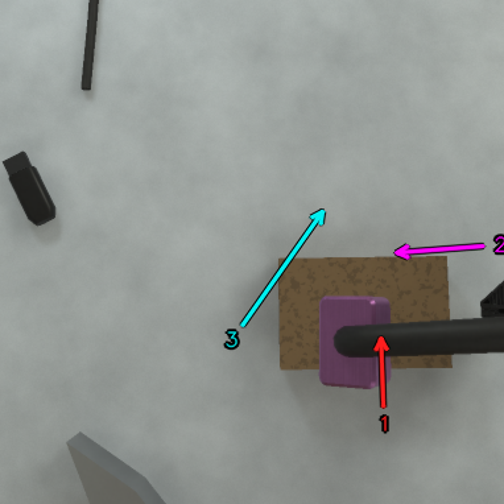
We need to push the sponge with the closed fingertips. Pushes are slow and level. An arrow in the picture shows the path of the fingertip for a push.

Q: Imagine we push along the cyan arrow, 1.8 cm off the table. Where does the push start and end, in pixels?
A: From (242, 324) to (322, 211)

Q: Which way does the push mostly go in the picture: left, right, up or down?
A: up

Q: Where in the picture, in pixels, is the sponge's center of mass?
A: (361, 311)

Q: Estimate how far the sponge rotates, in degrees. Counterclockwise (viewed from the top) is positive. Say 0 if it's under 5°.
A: -28
